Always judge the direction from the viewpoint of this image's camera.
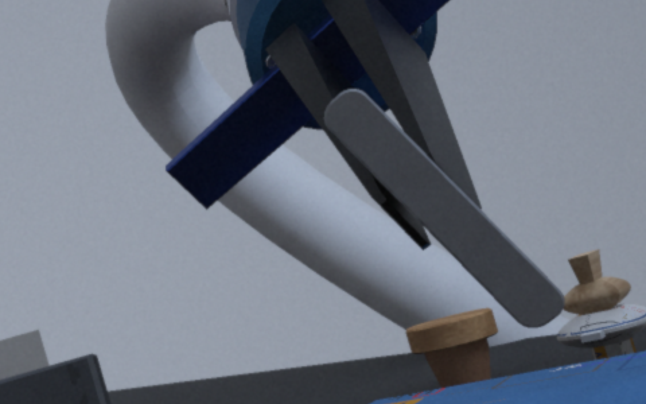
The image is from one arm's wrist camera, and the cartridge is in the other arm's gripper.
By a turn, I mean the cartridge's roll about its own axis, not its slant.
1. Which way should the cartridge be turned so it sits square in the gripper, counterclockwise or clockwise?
clockwise
